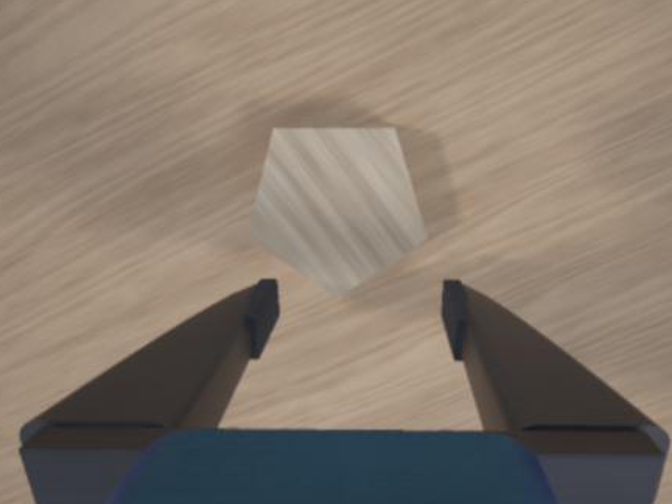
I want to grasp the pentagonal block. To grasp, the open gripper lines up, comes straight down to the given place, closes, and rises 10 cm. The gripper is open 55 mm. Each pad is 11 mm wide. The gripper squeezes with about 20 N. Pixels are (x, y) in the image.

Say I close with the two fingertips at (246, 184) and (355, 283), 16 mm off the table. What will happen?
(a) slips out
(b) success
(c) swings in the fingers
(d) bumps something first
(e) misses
b
